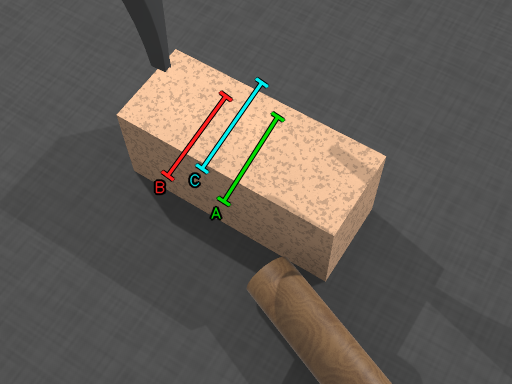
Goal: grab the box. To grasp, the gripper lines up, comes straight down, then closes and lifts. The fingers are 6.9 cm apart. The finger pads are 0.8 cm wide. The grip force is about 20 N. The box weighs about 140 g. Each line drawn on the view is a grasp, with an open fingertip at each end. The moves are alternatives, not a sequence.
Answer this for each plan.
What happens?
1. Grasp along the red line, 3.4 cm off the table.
It's held firmly, and lifts cleanly.
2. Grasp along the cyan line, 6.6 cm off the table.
The fingers miss it, and close on air.
